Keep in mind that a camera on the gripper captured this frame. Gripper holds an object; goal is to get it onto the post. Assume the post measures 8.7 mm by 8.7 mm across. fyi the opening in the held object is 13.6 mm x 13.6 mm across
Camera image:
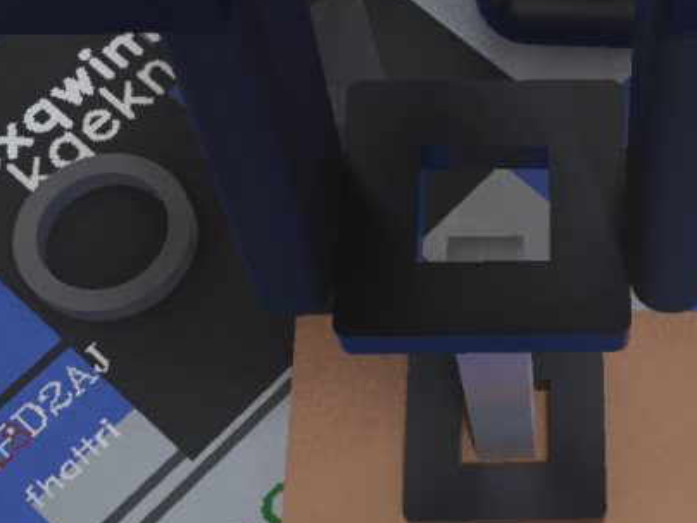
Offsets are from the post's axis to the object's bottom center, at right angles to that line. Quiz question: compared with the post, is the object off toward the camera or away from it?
Away from it
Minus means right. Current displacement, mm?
-0.9 mm
